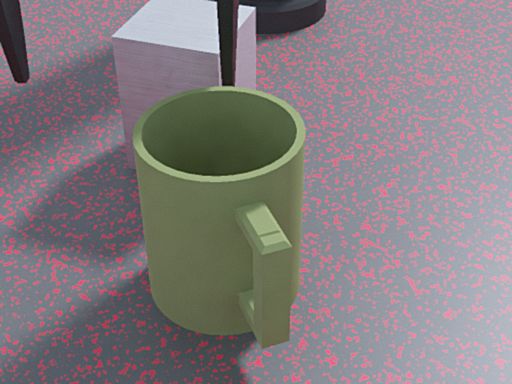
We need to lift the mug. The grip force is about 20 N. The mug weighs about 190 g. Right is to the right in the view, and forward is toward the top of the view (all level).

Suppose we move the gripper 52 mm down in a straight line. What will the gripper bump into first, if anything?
Nothing
